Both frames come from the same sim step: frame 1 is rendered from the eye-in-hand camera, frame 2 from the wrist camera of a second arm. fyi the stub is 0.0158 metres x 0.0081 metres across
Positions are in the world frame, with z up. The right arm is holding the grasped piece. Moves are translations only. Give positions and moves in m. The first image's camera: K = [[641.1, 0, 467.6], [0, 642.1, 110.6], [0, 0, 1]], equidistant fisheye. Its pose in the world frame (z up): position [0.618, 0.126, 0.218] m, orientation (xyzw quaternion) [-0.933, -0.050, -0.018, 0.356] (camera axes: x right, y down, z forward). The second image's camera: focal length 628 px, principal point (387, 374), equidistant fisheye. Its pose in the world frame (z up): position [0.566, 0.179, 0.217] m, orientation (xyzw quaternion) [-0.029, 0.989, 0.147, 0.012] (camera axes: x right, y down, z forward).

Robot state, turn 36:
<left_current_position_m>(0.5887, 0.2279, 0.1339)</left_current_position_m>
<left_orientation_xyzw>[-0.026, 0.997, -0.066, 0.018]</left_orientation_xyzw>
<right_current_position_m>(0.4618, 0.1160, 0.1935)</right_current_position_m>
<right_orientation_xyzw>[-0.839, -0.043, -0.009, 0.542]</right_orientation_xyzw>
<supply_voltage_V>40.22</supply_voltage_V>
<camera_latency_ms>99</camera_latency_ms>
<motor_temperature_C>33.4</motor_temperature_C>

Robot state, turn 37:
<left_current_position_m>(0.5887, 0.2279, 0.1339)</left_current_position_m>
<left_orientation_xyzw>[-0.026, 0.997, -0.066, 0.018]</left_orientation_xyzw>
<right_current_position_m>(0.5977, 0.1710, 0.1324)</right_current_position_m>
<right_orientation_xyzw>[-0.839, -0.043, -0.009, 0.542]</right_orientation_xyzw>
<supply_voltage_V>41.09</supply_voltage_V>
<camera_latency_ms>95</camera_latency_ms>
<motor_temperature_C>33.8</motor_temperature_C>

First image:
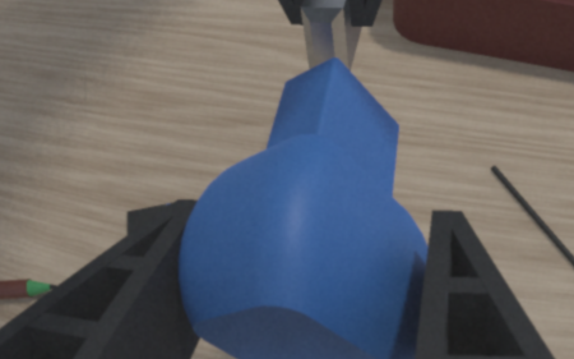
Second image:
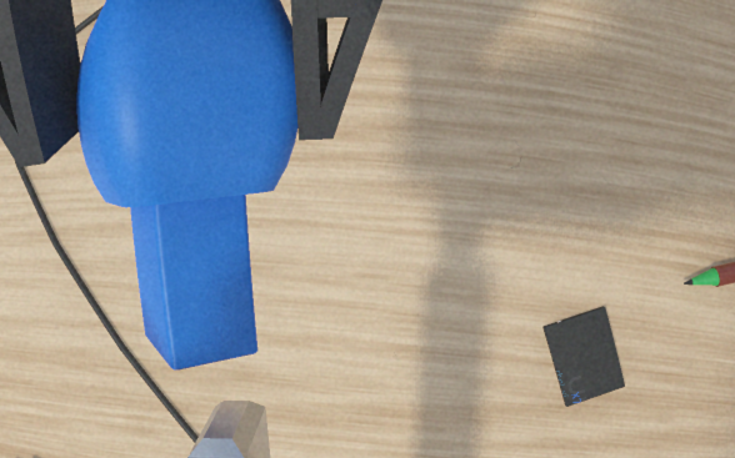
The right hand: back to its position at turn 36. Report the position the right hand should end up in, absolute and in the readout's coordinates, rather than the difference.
(0.4618, 0.1160, 0.1935)
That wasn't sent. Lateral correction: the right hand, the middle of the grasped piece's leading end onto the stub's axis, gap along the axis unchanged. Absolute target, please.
(0.5926, 0.1714, 0.1378)
